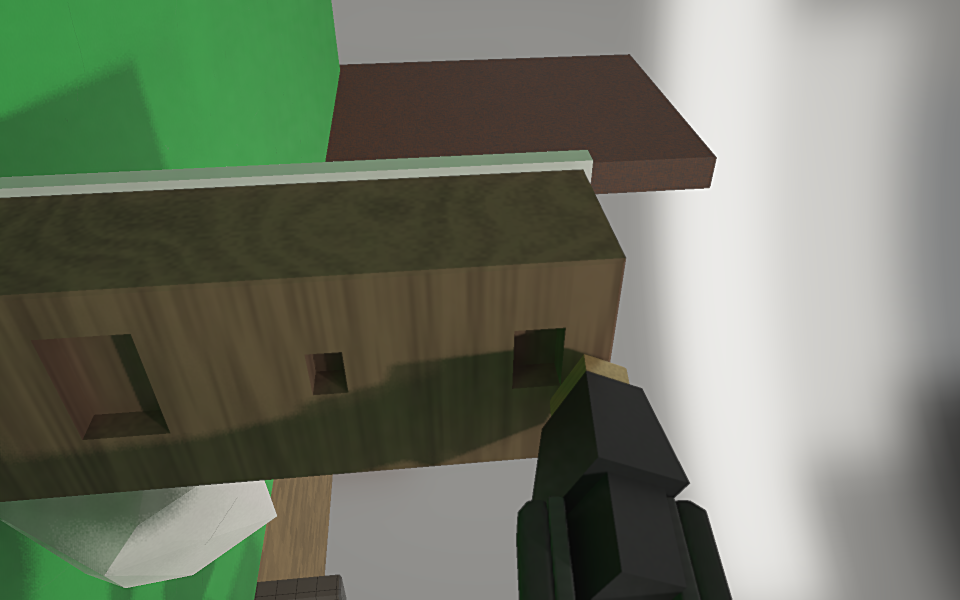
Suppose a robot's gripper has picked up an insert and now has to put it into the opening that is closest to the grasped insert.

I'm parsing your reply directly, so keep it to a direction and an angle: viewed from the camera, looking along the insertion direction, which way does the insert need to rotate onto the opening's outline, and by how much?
counterclockwise 23°

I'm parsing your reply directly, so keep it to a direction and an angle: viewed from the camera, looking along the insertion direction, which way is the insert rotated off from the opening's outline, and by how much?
clockwise 23°

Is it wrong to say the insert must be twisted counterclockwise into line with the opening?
No

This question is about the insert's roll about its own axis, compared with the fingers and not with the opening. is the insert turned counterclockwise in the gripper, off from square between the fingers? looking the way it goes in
no

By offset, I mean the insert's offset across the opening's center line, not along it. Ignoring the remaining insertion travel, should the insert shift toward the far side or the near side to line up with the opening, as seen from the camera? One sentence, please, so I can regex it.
It should shift toward the near side.

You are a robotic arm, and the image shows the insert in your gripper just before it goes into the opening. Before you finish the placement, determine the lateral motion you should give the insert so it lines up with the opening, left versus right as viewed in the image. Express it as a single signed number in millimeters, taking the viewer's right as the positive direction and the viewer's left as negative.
-6.2 mm

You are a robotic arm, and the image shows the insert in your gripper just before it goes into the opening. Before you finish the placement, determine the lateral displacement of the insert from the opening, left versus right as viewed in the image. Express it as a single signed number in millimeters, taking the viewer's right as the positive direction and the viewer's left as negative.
+6.2 mm

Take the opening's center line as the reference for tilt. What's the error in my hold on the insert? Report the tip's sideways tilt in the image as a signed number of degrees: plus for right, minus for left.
8°

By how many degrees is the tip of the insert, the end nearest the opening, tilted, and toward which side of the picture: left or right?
8° to the right
